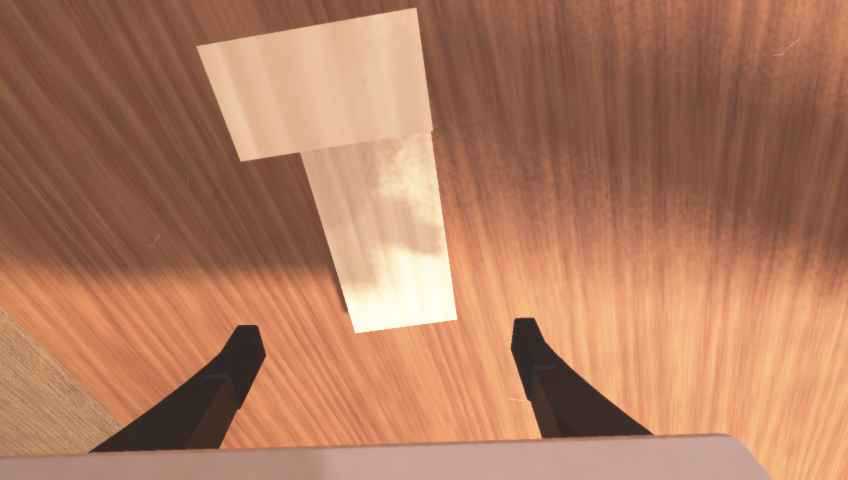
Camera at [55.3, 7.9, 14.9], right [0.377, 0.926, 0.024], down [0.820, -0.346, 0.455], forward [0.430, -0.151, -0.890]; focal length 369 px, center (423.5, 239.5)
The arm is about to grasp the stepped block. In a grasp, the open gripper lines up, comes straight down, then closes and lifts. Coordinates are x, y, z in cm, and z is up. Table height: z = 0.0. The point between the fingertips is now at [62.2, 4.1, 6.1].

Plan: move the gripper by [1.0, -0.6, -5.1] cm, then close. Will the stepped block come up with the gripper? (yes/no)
yes

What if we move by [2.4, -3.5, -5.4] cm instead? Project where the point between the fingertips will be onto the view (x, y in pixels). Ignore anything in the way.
[350, 317]

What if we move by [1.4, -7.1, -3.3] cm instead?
[258, 357]
